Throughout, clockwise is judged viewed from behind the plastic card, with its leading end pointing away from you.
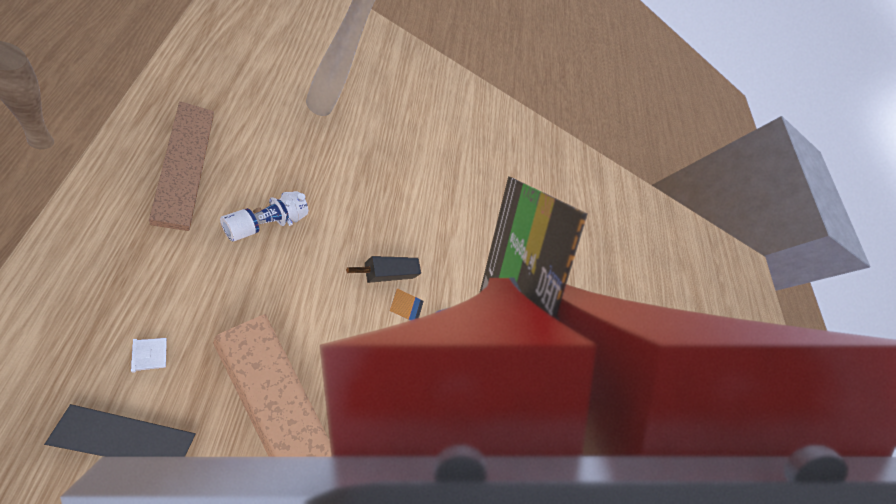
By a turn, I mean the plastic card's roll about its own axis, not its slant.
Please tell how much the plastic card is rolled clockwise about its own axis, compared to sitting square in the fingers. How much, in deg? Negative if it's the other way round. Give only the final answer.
12

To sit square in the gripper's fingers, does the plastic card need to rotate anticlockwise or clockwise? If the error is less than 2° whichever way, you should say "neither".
anticlockwise
